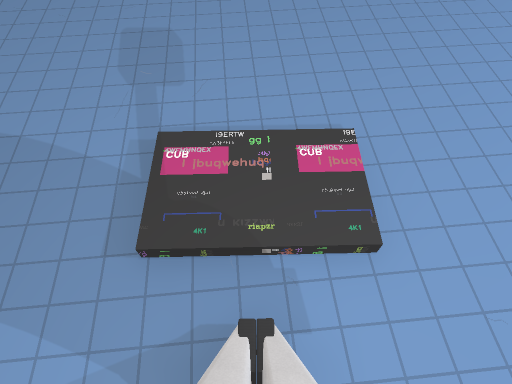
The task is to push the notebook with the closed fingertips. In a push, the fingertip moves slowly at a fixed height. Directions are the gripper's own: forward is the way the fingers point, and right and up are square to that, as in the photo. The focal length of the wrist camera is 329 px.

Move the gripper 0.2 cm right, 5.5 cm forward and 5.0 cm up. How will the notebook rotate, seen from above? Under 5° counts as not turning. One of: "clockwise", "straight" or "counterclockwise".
straight

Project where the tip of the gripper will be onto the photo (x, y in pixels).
(257, 196)

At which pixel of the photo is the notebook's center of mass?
(257, 186)

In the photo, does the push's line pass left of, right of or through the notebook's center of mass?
Through it
